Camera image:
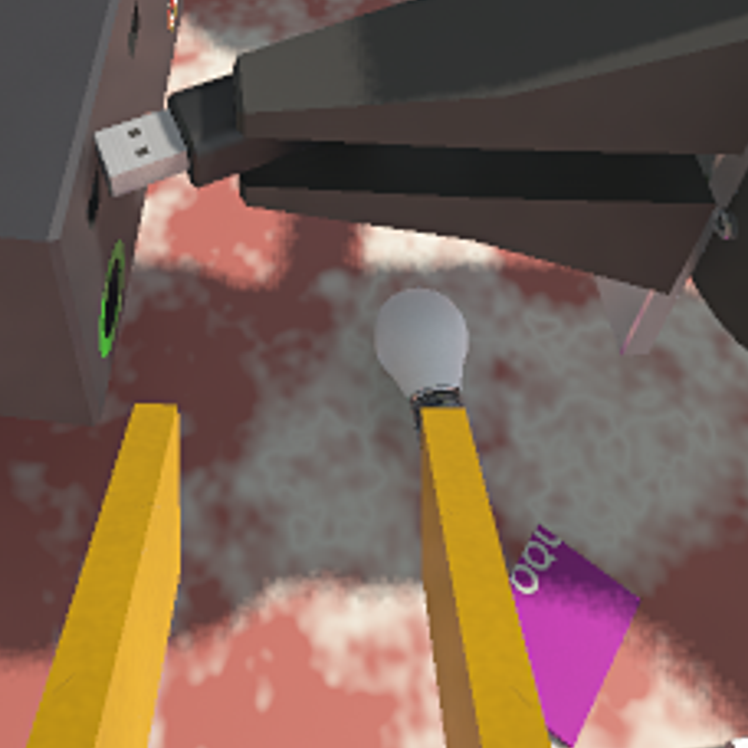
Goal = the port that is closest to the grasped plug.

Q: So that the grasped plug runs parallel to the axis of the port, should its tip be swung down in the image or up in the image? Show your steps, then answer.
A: Tip at [103, 169]
20 mm back along its center line: [230, 124]
If it were straight, that would be at [239, 183]
The difference has a component of 58.3 px up in the image
At about 6.93 px/mm, that's 58.3 / 6.93 = 8.4 mm
Its back end leans asin(8.4 / 20) = 25° that way, so its tip points down in the image
=> up
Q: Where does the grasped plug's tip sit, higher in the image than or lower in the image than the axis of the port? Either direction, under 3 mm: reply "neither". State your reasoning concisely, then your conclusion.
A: Tip at [103, 169], port at [94, 200]
Gap along the axis ≈ 2.0 mm
Pushed straight in, it lands at [89, 168]
Its miss has a component of 31.9 px up in the image
Scale that way ≈ 6.96 px/mm
Offset = 31.9 / 6.96 = 4.6 mm
=> higher
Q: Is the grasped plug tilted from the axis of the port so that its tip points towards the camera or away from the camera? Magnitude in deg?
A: towards, 15°
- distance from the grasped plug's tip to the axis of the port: 8.6 mm
